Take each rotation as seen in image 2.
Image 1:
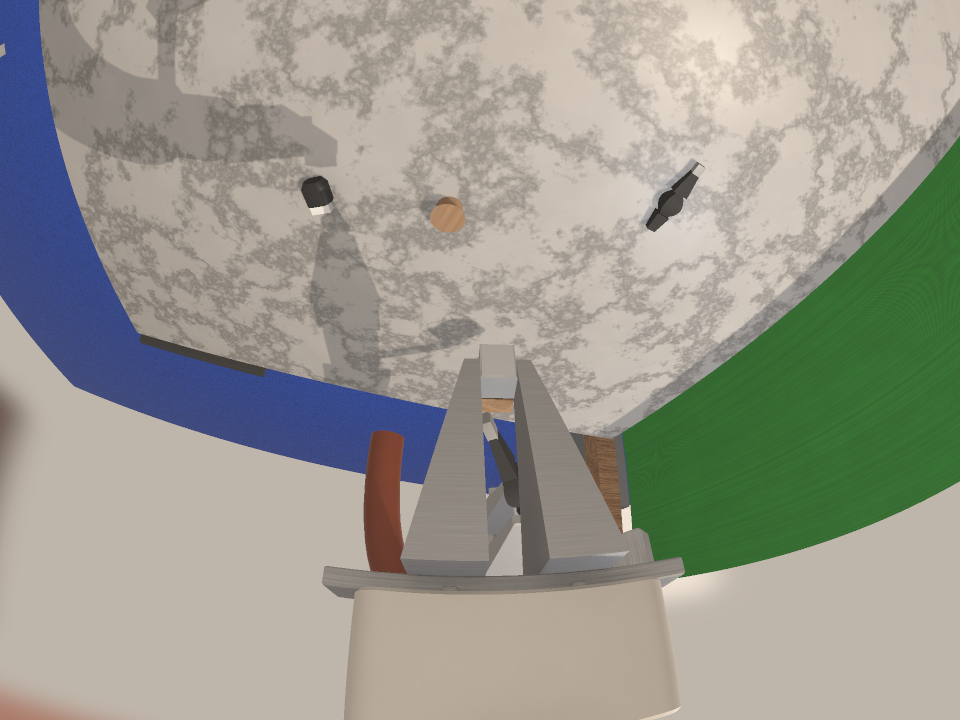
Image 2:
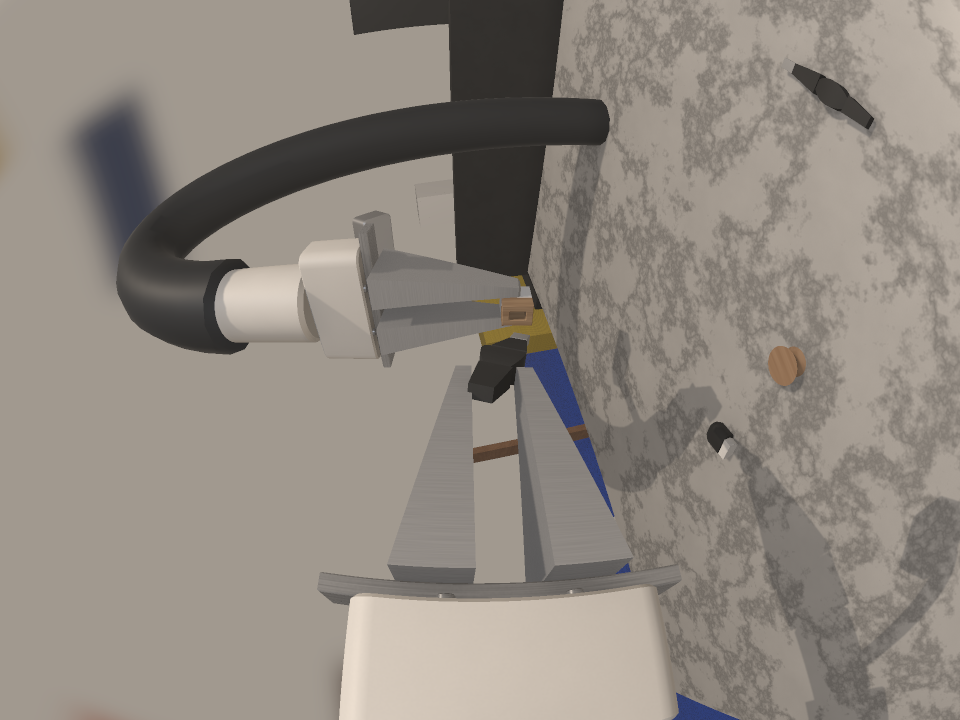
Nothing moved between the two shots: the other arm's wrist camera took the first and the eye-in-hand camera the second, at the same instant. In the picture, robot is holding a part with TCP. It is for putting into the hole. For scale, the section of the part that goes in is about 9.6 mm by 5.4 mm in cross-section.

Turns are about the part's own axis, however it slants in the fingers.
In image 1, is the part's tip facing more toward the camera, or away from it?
toward
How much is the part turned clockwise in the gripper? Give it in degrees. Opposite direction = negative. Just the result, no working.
+3.8
